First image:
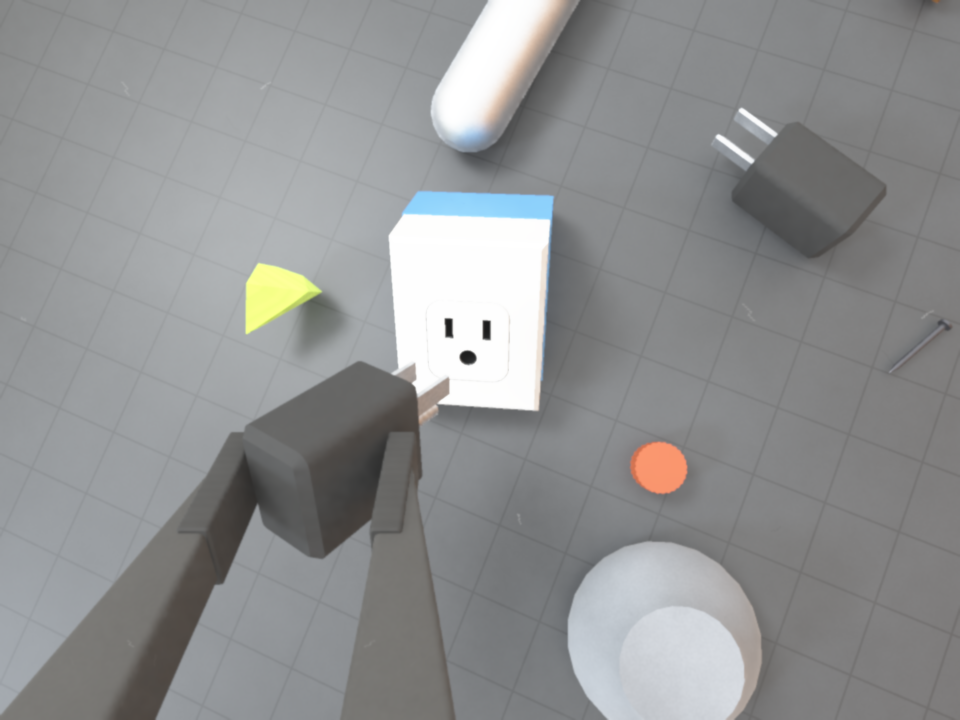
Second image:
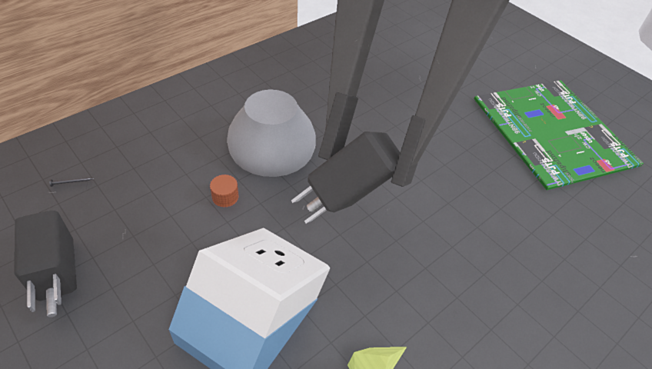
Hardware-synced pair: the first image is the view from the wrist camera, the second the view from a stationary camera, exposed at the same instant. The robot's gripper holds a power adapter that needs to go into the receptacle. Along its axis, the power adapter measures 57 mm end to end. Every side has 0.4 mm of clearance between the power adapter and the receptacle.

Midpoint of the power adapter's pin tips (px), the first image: (432, 391)
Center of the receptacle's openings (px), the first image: (467, 342)
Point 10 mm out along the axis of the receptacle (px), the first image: (463, 357)
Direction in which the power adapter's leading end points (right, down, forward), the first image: [0.60, -0.41, 0.69]
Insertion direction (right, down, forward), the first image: [0.12, -0.50, 0.86]
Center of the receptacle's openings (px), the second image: (274, 255)
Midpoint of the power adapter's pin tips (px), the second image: (304, 210)
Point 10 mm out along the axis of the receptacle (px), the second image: (281, 239)
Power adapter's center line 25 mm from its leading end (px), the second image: (340, 183)
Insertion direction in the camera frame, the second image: [-0.38, 0.89, 0.26]
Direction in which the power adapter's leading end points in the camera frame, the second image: [-0.75, 0.55, 0.36]
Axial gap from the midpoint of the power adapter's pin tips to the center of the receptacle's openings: 31.8 mm
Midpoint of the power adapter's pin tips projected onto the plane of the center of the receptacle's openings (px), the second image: (283, 261)
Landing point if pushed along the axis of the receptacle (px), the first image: (449, 340)
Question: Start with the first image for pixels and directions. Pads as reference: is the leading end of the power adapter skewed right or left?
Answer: Right
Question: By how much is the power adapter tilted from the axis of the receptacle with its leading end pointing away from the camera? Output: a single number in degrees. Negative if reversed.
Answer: -10
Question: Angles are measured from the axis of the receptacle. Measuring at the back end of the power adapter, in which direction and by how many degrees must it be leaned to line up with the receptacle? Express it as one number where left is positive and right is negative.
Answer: -28°
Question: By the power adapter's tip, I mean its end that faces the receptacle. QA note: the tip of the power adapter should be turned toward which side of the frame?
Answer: Left
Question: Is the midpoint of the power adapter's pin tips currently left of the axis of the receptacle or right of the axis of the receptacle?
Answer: Left
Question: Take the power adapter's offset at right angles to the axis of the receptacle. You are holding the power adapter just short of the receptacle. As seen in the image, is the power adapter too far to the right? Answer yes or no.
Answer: No
